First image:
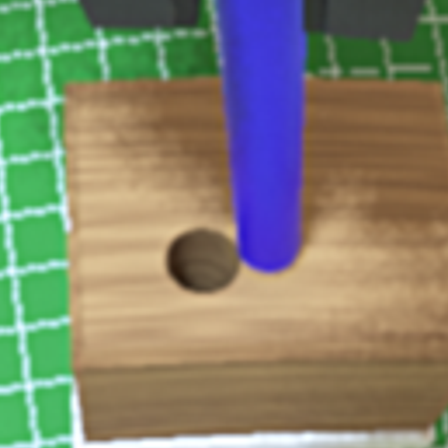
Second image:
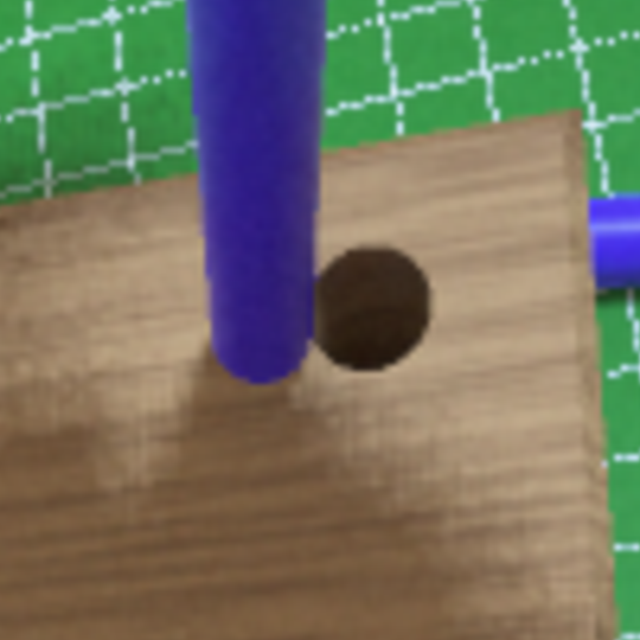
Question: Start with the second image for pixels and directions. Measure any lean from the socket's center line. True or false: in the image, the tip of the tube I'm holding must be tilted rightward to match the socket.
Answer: True
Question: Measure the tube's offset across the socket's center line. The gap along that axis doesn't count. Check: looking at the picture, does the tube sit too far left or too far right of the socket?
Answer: Too far left
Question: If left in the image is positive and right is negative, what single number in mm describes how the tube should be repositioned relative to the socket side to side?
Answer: -9.5 mm
